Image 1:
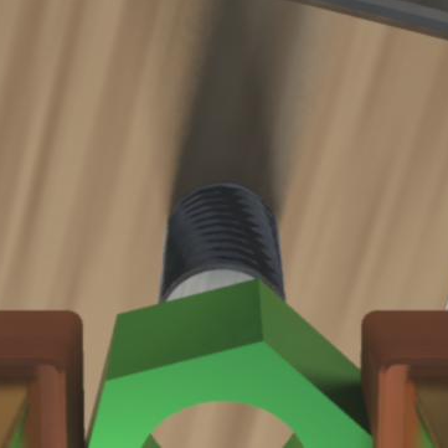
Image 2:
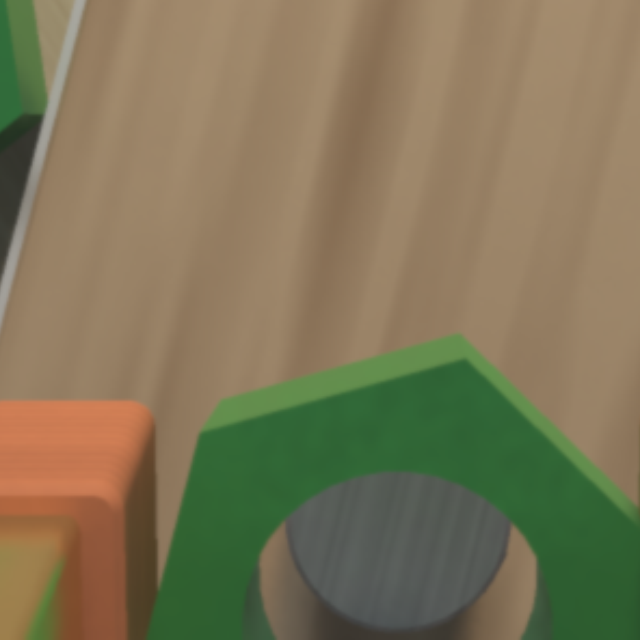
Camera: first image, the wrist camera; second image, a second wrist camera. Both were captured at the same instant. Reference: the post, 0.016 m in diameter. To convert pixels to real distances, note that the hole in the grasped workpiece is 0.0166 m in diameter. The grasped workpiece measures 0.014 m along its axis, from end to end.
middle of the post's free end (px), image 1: [221, 326]
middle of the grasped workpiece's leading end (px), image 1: [221, 402]
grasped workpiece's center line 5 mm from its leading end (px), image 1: [222, 429]
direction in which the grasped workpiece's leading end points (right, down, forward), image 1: [0.00, -0.30, 0.95]
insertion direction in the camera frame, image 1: [0.00, -0.30, 0.95]
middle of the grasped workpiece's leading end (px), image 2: [398, 572]
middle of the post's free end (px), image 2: [398, 520]
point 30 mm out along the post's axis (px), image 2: [398, 627]
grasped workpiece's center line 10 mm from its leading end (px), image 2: [397, 611]
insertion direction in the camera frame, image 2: [0.00, 0.03, 1.00]
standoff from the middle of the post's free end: 17 mm
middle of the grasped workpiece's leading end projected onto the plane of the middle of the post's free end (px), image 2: [398, 518]
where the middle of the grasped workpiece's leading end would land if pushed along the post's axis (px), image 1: [221, 327]
